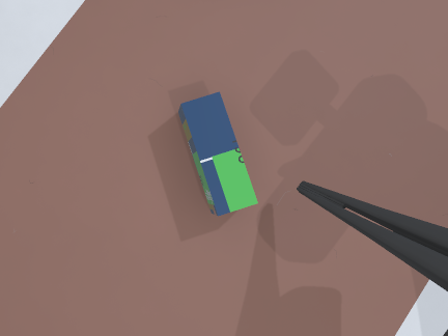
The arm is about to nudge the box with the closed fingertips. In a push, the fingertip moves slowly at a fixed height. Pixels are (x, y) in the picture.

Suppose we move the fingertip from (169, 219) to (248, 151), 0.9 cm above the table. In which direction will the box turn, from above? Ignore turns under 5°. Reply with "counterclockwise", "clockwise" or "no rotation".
counterclockwise
